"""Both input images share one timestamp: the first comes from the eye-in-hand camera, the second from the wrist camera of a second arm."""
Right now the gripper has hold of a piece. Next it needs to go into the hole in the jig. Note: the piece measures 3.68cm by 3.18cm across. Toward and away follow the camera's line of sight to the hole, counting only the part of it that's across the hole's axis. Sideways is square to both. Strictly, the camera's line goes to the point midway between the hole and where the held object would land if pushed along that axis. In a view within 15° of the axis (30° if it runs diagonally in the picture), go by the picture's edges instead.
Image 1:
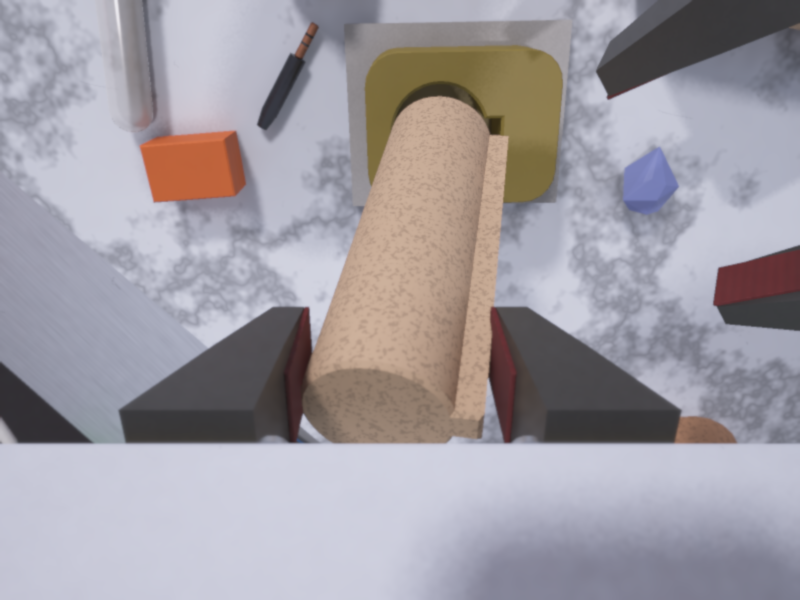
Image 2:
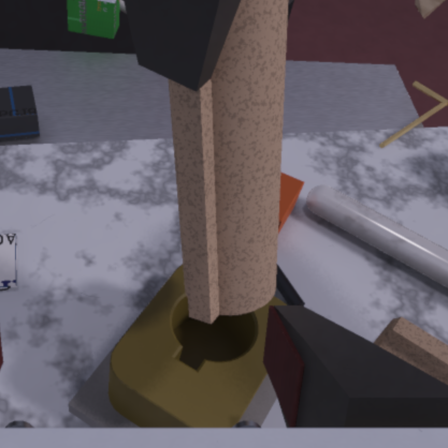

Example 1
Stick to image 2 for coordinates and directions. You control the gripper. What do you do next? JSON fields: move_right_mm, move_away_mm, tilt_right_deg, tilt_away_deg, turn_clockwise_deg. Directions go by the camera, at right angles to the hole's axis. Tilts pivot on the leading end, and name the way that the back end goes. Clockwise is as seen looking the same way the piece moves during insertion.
{"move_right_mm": -1.2, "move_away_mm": -0.8, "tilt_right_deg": 16, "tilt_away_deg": -14, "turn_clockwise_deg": -1}
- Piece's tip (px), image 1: (440, 142)
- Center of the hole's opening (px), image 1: (439, 133)
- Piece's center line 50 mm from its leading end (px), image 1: (417, 239)
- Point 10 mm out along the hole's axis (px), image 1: (441, 138)
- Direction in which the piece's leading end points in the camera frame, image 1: [0.17, -0.68, 0.71]
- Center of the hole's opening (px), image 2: (214, 322)
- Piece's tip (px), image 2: (229, 288)
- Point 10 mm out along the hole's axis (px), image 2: (218, 309)
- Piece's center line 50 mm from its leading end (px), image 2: (227, 156)
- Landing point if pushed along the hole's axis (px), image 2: (217, 322)
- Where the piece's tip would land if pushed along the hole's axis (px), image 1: (436, 130)
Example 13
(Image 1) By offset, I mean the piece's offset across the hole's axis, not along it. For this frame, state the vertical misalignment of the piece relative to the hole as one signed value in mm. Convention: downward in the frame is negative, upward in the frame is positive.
+1 mm
